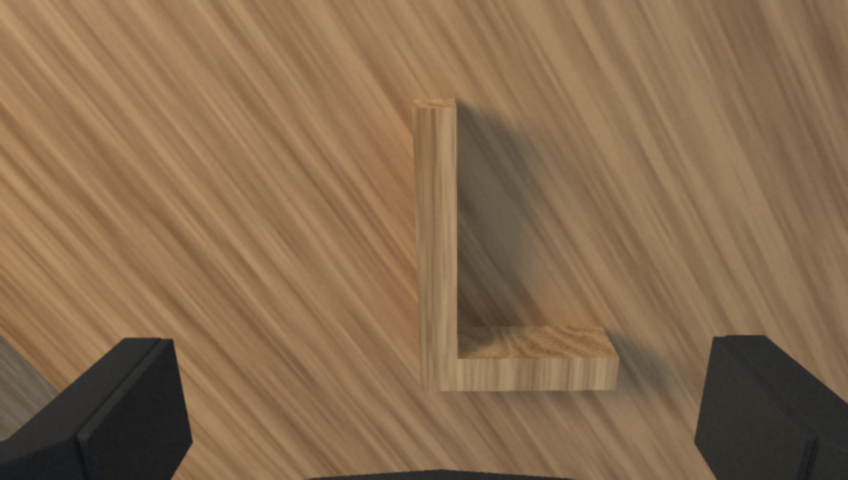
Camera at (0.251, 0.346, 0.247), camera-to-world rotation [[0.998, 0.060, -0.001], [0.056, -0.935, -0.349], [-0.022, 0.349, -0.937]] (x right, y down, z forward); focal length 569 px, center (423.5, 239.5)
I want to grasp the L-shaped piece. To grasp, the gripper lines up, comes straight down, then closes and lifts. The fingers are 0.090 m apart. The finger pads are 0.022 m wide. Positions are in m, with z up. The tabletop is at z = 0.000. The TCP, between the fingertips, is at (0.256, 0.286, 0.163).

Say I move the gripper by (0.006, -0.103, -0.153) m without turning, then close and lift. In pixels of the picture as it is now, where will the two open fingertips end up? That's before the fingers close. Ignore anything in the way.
(344, 383) and (529, 382)

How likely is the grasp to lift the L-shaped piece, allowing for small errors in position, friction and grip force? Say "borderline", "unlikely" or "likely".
unlikely

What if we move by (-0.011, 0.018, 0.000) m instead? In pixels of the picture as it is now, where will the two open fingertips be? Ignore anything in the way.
(107, 296) and (657, 293)

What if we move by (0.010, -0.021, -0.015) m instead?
(270, 437) and (697, 437)

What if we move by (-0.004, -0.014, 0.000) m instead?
(167, 454) and (659, 455)
